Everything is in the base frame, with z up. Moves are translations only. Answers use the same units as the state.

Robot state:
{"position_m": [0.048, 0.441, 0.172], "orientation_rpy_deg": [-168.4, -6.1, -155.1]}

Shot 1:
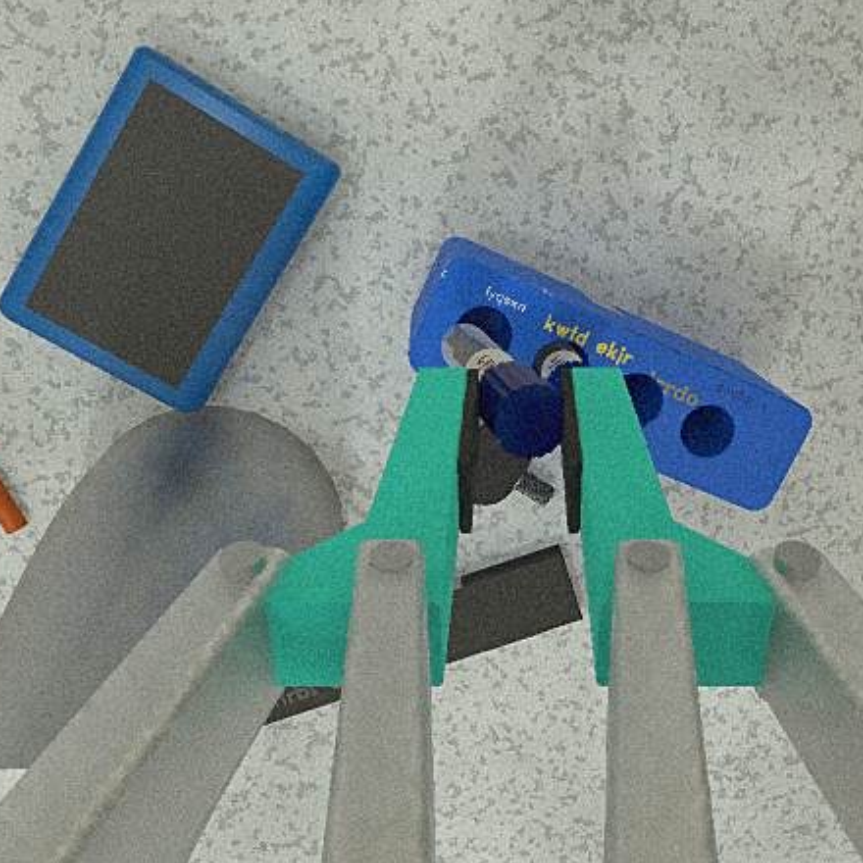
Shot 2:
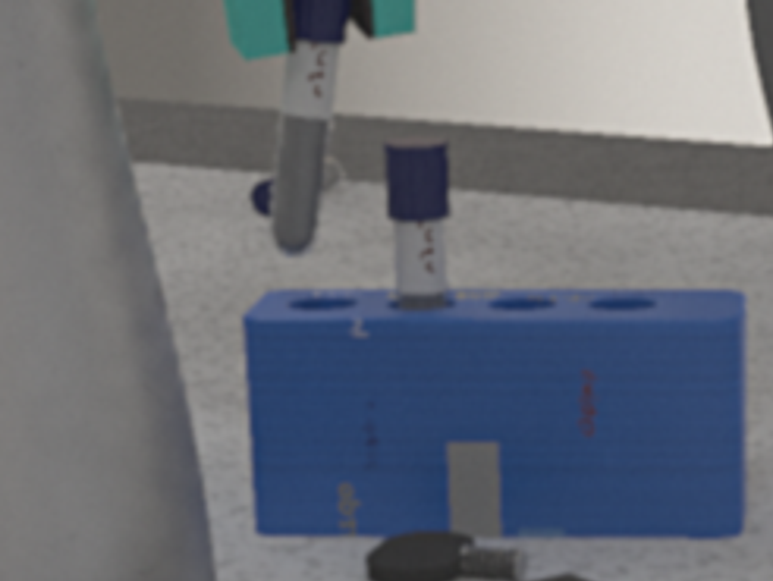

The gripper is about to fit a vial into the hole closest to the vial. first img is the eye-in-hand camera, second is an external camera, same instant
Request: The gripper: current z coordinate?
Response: 0.172 m

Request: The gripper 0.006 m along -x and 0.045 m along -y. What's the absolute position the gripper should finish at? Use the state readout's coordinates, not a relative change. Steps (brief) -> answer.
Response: Now at [0.048, 0.441, 0.172]
Move by [-0.006, -0.045, 0.000]
x: 0.048 - 0.006 = 0.042
y: 0.441 - 0.045 = 0.396
z: 0.172 + 0.000 = 0.172
=> [0.042, 0.396, 0.172]
